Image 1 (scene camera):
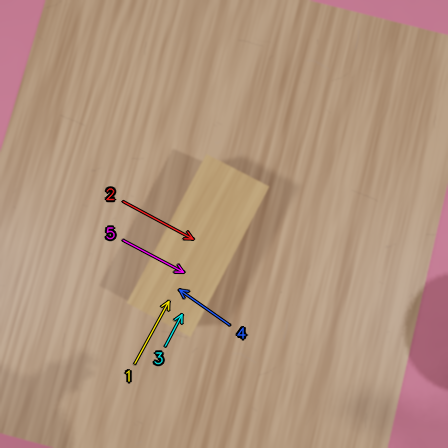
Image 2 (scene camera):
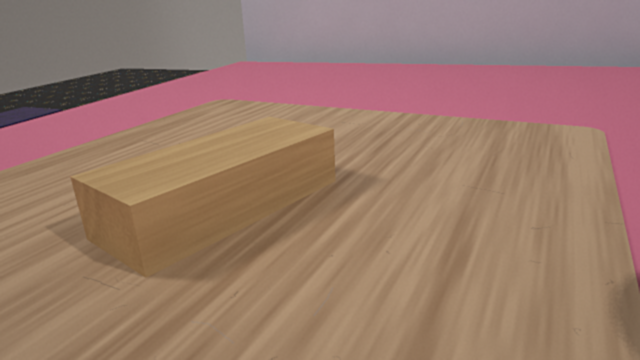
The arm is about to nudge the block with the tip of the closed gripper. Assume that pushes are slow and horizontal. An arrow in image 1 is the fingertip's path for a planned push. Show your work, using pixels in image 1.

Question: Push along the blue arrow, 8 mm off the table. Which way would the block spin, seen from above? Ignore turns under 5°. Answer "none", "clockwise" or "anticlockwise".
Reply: Center of mass: (200, 244)
Path: (229, 325) to (179, 289)
Looking along the push, its line passes 35 mm left of the center of mass.
Pushing on the left turns it clockwise.
Answer: clockwise
